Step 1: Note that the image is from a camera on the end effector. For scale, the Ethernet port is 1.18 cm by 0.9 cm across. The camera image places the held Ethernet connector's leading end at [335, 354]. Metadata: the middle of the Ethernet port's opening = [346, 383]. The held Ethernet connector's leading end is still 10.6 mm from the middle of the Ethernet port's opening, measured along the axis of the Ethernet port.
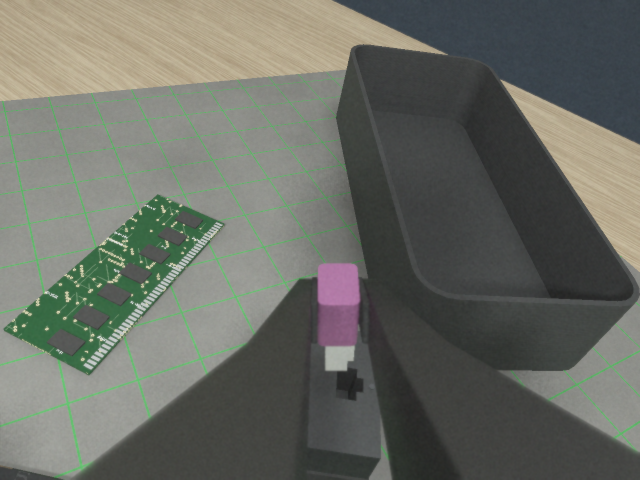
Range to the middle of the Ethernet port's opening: 17.6 cm
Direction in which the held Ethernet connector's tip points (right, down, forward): [0.00, 0.73, 0.68]
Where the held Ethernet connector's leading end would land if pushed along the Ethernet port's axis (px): [329, 372]
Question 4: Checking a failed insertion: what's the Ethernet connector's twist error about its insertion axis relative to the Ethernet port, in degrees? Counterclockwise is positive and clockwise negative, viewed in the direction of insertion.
4.3°
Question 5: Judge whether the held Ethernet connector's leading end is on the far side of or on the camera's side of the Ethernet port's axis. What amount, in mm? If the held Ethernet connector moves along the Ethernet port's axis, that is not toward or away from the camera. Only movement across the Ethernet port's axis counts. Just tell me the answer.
Far side, 1.3 mm
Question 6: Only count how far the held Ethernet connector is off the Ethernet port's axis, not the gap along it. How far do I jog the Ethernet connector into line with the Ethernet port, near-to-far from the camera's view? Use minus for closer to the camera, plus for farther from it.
-1.3 mm
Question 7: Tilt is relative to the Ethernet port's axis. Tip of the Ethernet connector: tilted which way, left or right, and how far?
9.7° to the right
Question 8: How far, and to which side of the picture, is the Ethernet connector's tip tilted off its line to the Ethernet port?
9.7° to the right
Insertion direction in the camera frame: [-0.17, 0.70, 0.69]
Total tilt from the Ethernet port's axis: 9.9 degrees
